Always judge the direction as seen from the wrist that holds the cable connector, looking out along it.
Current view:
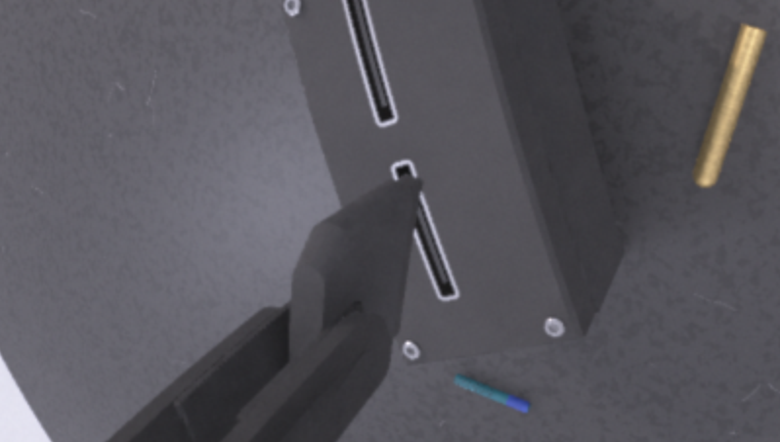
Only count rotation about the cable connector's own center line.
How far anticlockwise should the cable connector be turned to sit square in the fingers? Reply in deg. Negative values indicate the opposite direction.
19
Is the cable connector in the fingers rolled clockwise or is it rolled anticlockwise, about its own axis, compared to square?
clockwise
